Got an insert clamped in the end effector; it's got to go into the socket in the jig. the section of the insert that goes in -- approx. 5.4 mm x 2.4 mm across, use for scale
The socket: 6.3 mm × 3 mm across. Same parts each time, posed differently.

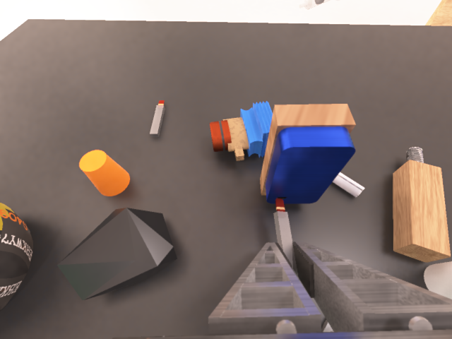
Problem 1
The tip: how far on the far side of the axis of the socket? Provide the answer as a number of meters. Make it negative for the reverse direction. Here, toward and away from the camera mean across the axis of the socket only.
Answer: -0.002
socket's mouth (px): [281, 197]
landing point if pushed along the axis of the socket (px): [278, 196]
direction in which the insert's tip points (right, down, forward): [-0.03, -0.87, 0.49]
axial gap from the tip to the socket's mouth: 0.001 m

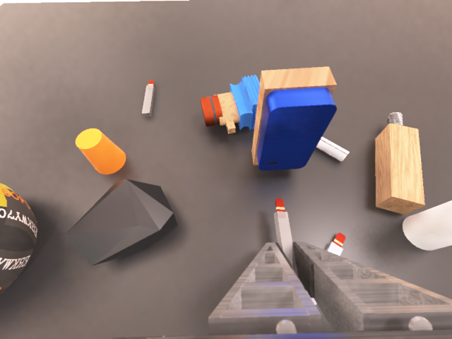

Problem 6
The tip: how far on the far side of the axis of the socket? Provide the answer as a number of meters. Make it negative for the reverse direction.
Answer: 0.001
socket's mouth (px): [272, 163]
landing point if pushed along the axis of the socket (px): [272, 164]
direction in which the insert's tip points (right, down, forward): [-0.03, -0.87, 0.49]
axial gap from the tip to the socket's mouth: 0.025 m

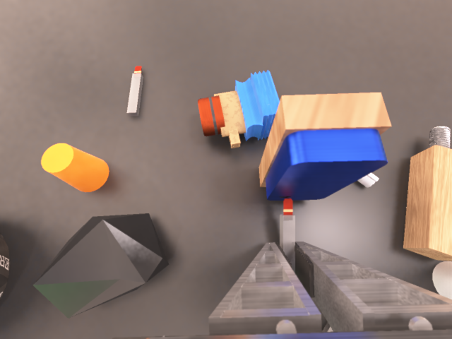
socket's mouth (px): [284, 197]
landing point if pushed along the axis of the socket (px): [287, 197]
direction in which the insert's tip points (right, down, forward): [0.01, -1.00, 0.04]
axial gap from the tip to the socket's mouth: 0.000 m
